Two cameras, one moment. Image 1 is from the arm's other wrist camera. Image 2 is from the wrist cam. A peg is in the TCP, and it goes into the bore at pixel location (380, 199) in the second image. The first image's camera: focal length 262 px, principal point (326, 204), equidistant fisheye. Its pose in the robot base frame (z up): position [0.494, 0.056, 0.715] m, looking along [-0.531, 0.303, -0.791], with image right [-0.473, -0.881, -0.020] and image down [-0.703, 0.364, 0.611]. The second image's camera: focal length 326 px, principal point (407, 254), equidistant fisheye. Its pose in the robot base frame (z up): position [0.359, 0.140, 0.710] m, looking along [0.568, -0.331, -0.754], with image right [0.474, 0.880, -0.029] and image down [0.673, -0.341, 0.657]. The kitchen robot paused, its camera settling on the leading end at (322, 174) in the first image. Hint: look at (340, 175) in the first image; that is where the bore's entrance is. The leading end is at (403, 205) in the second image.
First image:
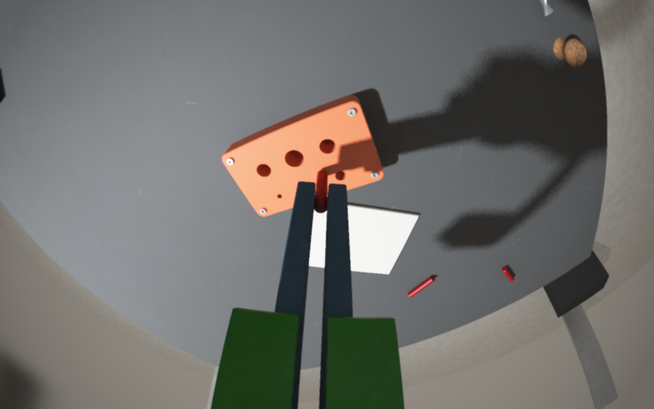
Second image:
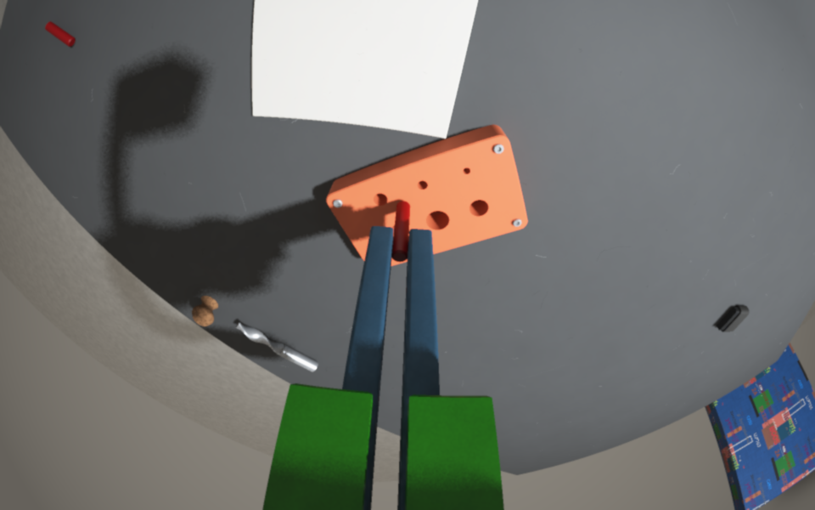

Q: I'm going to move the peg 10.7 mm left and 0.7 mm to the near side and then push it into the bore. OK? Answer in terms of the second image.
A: No. Swing the peg's back end 2° to the near side, pivoting on its leading end. Then make that move, and slide it straight in.
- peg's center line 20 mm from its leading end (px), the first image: (321, 192)
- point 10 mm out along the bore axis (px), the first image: (340, 185)
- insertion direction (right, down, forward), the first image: [0.02, -0.61, 0.79]
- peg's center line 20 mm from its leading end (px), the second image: (401, 233)
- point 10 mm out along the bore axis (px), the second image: (378, 211)
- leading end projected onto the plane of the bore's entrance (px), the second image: (403, 203)
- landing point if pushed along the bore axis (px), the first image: (322, 172)
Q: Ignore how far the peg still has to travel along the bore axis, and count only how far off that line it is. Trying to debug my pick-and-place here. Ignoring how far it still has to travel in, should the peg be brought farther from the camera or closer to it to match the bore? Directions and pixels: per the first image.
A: Farther
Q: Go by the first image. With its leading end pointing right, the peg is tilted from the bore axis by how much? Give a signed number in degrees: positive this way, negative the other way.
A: 0
